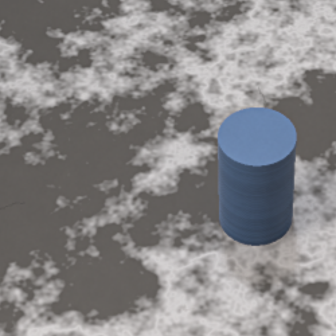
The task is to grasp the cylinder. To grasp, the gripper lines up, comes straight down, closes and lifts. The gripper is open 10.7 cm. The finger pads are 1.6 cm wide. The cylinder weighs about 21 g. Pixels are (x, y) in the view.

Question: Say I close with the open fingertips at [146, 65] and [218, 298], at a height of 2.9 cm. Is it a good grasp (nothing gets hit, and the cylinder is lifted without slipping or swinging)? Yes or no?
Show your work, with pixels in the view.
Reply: Way in: clear.
Between the pads: nothing. They close 0.5 cm to the side of it.
Answer: No
